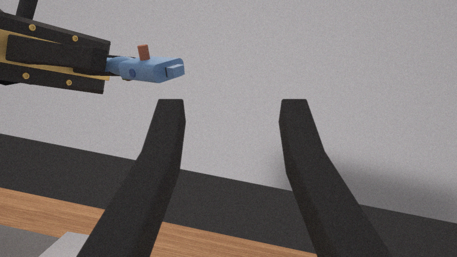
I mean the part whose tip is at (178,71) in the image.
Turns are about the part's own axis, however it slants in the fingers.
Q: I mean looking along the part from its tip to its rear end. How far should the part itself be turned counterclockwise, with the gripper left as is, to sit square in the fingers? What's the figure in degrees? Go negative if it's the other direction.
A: -23
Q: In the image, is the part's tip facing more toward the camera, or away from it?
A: Toward
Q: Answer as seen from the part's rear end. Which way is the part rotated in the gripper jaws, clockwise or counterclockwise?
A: Clockwise
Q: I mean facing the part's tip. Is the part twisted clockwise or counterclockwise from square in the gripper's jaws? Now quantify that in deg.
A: Counterclockwise, 23°
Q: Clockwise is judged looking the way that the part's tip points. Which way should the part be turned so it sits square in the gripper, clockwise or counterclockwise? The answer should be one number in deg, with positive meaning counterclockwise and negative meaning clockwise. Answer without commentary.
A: 23
